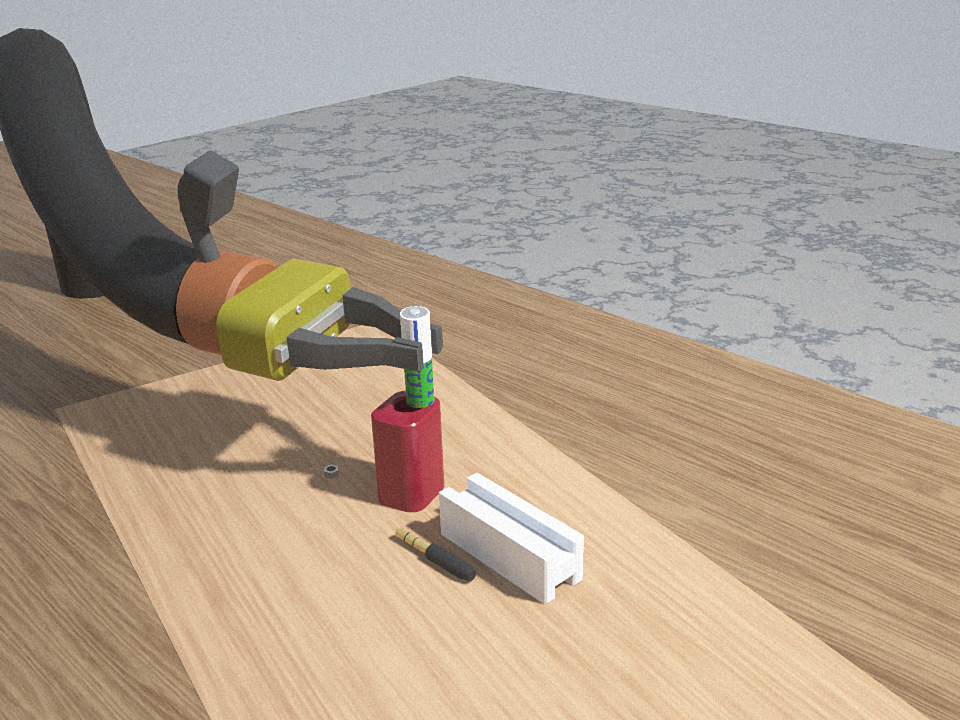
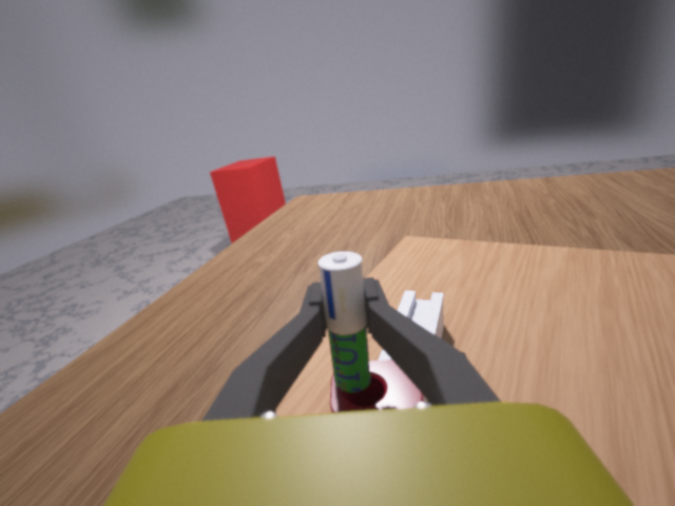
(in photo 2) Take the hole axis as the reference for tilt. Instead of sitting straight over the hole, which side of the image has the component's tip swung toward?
Left

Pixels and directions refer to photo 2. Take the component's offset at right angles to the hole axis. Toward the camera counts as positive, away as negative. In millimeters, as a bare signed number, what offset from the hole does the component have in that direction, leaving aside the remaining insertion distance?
-6.4

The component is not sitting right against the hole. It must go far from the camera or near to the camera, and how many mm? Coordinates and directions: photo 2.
Near to the camera, by 6.4 mm.

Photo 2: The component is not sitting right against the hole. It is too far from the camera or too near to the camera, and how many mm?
Too far from the camera, by 6.4 mm.

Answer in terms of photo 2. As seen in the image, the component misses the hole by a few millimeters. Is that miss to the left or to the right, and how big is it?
To the left, 5.2 mm

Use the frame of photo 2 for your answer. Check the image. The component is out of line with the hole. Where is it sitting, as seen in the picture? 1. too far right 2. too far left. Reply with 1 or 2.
2
